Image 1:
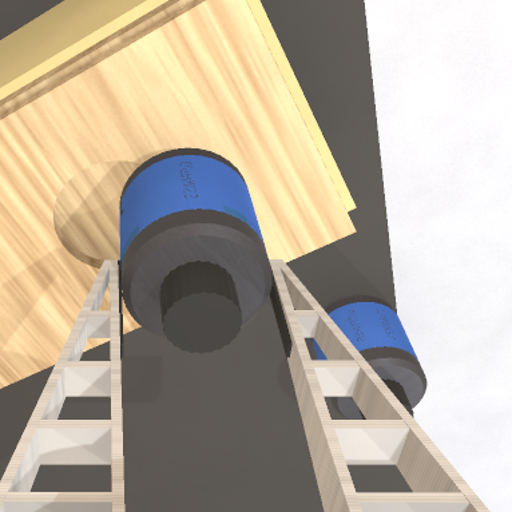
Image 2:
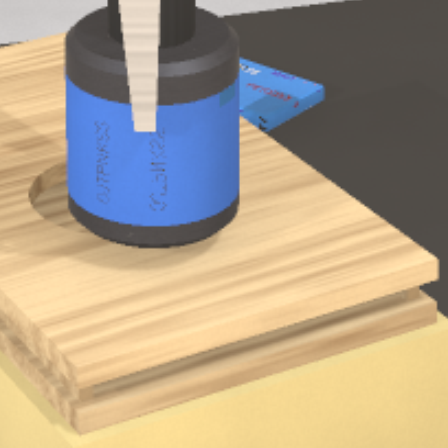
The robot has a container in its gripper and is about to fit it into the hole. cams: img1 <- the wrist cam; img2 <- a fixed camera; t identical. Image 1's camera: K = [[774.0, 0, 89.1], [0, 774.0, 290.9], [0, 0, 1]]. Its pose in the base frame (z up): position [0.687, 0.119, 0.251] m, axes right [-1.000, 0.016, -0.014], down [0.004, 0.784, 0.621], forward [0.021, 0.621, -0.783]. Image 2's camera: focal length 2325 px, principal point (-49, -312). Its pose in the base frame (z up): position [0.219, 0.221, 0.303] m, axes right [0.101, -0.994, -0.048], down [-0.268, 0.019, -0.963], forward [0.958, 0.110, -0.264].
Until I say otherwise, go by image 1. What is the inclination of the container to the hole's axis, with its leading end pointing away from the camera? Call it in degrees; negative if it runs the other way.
1
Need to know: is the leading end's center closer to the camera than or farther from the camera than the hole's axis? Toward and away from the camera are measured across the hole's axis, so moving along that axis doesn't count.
closer
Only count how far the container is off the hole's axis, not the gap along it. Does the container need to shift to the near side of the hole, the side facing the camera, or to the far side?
far
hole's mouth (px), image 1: (118, 218)
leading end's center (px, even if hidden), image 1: (183, 202)
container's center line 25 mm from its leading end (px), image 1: (191, 253)
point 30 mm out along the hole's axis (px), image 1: (119, 281)
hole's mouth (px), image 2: (115, 192)
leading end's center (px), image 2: (153, 210)
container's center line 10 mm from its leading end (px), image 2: (152, 167)
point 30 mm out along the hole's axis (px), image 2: (111, 67)
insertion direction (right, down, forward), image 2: [0.05, 0.96, 0.26]
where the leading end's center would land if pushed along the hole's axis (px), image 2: (153, 233)
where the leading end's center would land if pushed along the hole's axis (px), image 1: (181, 192)
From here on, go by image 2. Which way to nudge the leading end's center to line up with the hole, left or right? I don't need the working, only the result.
left
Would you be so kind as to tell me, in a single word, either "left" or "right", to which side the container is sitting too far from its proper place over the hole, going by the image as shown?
right
